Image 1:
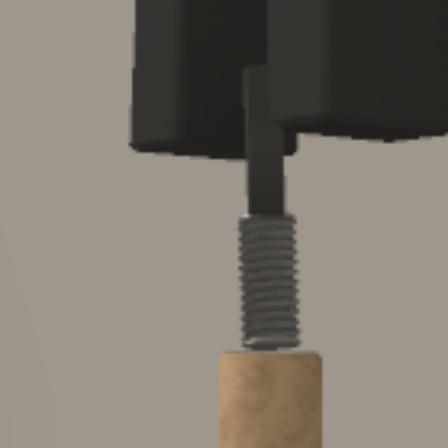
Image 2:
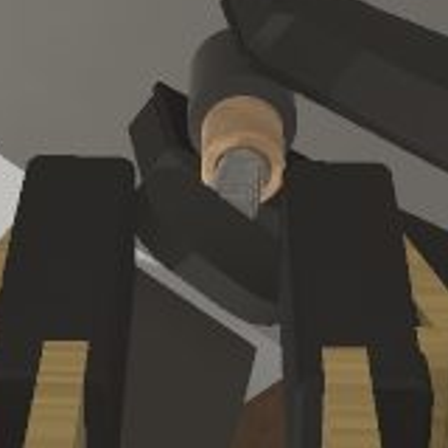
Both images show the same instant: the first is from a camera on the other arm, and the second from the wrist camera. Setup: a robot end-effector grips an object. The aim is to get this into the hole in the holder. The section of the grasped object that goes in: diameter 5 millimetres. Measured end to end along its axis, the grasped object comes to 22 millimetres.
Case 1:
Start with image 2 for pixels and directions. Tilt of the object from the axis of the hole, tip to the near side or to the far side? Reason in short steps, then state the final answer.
Tip at (242, 172)
20 mm back along its center line: (208, 267)
If it were straight, that would be at (244, 281)
The difference has a component of 13.4 px to the near side
At about 10.04 px/mm, that's 13.4 / 10.04 = 1.3 mm
Its tail end leans asin(1.3 / 20) = 4° that way, so its tip points to the far side
Final answer: far side
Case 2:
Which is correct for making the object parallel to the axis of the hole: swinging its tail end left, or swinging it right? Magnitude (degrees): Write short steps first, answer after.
Tip at (242, 172)
20 mm back along its center line: (208, 267)
If it were straight, that would be at (244, 281)
The difference has a component of 35.4 px left
At about 11.57 px/mm, that's 35.4 / 11.57 = 3.1 mm
Its tail end leans asin(3.1 / 20) = 9° that way, so its tip points right
Final answer: right, 9°
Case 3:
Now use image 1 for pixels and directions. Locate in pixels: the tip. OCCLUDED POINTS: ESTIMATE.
(271, 346)
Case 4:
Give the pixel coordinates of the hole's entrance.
(270, 353)
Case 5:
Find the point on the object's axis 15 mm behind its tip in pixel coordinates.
(264, 161)
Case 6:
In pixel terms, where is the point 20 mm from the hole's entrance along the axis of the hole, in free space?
(270, 101)
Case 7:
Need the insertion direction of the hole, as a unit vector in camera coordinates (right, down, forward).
[0.00, 0.97, -0.24]
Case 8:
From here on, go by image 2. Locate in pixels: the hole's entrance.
(243, 170)
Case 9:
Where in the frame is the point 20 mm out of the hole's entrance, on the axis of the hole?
(244, 279)
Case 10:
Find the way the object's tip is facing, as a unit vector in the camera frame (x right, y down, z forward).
[0.18, -0.34, 0.92]
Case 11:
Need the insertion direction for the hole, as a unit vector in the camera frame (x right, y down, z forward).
[0.02, -0.40, 0.92]
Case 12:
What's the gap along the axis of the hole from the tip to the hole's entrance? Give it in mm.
0.5 mm
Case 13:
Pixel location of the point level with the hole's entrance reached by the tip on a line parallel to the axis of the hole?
(242, 169)
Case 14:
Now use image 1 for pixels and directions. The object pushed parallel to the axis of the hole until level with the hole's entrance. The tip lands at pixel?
(271, 352)
